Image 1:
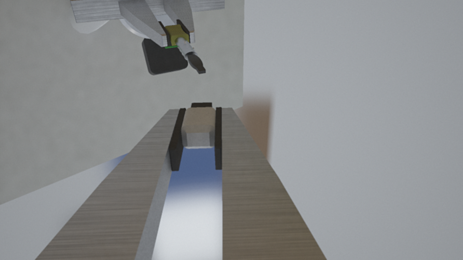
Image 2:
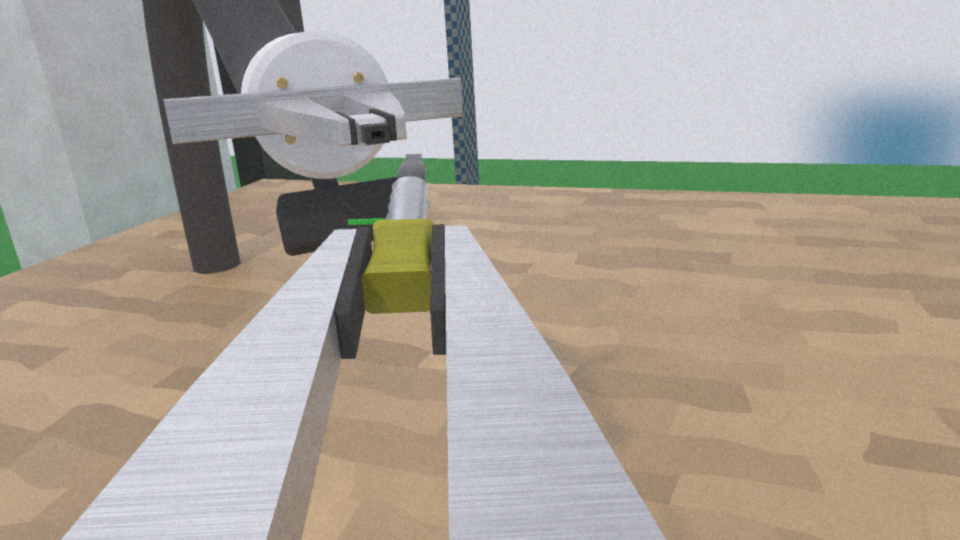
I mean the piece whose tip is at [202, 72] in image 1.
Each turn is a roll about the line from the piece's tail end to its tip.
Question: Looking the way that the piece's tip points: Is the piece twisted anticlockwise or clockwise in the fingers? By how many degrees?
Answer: 0°
